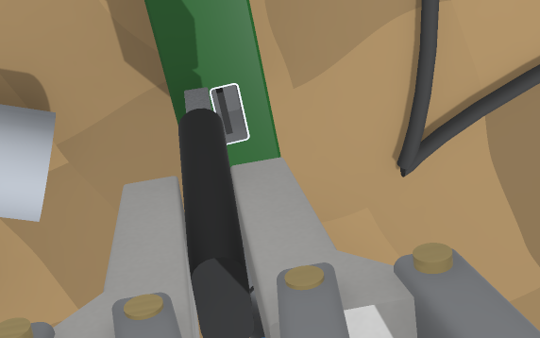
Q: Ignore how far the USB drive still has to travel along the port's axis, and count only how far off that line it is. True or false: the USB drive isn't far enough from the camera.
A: True
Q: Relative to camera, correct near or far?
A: Far
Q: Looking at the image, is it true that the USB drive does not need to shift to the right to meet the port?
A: No
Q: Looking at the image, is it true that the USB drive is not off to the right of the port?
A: Yes
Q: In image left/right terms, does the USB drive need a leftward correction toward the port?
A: No
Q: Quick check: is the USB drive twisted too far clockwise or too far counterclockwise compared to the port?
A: clockwise
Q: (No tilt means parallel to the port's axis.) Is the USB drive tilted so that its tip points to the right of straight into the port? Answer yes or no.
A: yes
